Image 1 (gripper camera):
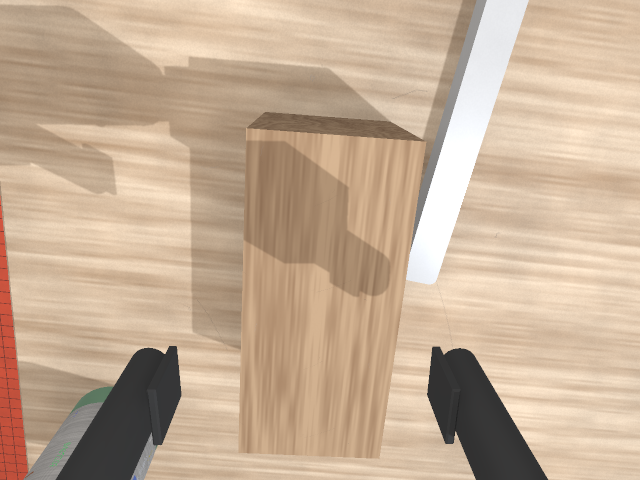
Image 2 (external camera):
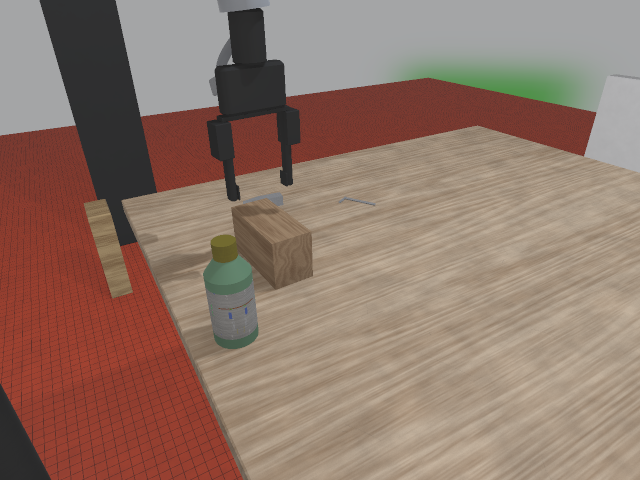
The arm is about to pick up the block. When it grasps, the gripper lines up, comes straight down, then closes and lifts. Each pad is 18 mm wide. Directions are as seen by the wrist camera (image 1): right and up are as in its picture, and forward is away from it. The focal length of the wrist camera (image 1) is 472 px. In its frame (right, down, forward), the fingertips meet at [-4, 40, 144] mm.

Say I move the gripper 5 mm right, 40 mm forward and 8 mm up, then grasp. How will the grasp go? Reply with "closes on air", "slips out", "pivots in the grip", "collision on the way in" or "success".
closes on air

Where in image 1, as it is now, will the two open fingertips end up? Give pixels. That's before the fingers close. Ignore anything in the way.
[223, 320] and [417, 321]

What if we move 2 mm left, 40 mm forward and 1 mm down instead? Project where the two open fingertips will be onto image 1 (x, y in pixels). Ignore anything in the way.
[204, 345] and [399, 346]

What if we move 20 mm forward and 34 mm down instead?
[196, 453] and [416, 452]

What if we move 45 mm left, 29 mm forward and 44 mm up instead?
[81, 227] and [290, 229]

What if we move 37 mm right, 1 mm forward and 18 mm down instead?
[302, 427] and [547, 426]

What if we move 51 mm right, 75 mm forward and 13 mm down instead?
[338, 353] and [501, 353]

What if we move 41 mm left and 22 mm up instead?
[43, 298] and [295, 299]

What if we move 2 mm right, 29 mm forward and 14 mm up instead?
[209, 310] and [417, 311]

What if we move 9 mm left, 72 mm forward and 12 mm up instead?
[206, 299] and [372, 300]
